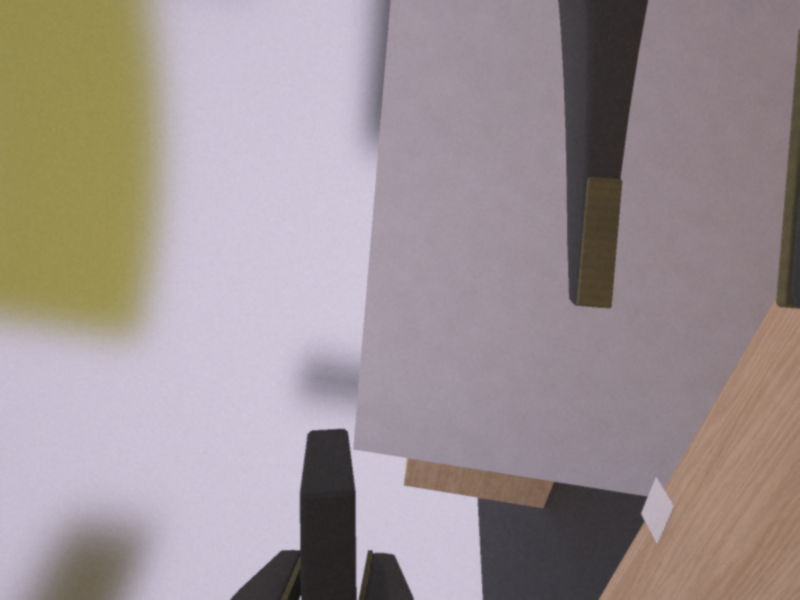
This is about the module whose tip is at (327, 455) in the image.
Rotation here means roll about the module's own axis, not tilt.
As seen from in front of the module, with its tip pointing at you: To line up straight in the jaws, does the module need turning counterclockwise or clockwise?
Clockwise
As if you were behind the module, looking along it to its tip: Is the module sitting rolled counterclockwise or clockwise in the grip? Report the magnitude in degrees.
11 deg clockwise
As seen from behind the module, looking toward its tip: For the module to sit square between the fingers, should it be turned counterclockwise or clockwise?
Counterclockwise
